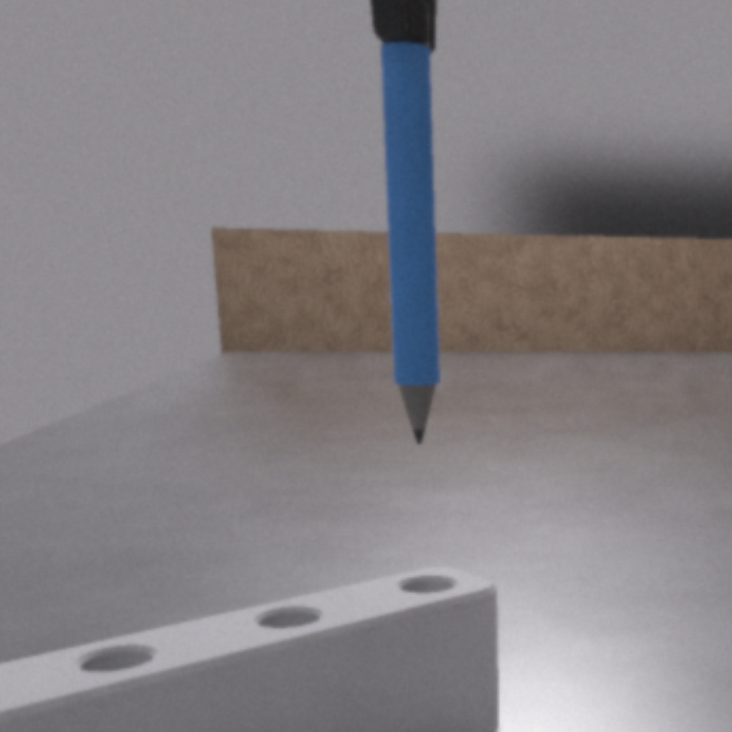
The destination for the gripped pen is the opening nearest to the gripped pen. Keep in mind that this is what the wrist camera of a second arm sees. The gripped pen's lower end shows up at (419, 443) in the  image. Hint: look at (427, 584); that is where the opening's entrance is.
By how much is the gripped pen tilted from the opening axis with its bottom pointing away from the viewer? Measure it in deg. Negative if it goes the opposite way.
0

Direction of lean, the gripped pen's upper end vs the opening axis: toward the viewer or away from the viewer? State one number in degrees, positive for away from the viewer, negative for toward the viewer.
0

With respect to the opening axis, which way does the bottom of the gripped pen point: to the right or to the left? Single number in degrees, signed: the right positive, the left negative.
0

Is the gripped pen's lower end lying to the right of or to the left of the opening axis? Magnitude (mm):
0.8 mm left

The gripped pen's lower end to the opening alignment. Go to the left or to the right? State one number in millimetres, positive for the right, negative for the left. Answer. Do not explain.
0.8
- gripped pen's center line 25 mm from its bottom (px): (415, 334)
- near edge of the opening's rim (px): (427, 591)
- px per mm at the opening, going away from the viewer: 1.2
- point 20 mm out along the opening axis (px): (424, 503)
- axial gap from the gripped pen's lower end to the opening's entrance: 34.2 mm
